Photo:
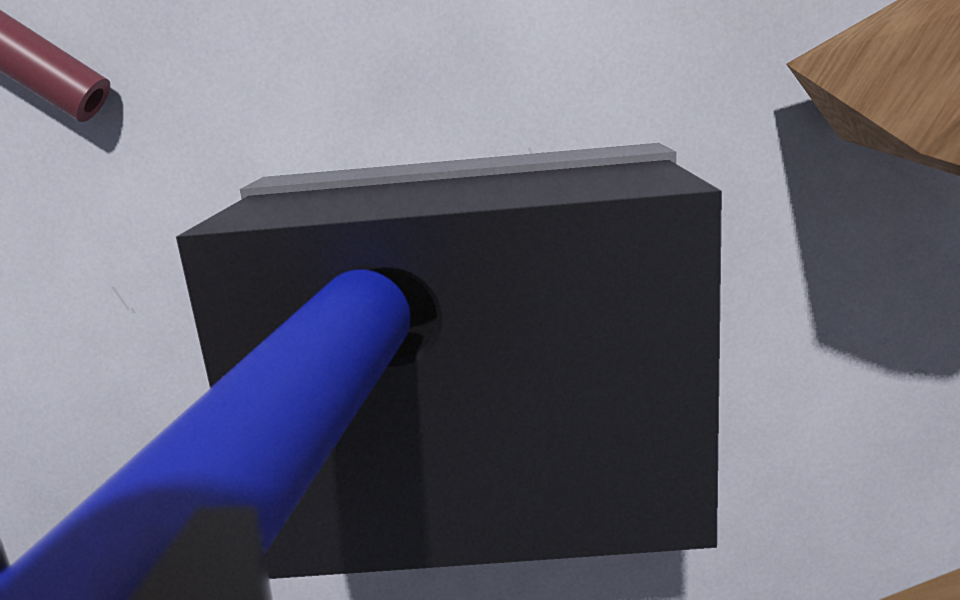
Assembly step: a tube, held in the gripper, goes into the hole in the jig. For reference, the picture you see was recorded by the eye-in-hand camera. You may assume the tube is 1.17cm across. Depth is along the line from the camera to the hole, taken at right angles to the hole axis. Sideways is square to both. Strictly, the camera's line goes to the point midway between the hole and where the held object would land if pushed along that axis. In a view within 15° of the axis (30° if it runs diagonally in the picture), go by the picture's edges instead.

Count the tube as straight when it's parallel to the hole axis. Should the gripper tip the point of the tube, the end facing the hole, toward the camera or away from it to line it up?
Away from it
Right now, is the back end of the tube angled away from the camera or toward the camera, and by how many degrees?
Away from the camera, 4 degrees
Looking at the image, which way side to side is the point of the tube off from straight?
Right
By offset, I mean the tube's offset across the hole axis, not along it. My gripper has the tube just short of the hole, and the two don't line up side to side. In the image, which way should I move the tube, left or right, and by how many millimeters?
Right, 3 mm
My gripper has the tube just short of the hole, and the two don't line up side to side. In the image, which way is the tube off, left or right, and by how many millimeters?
Left, 3 mm
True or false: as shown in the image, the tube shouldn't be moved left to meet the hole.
True
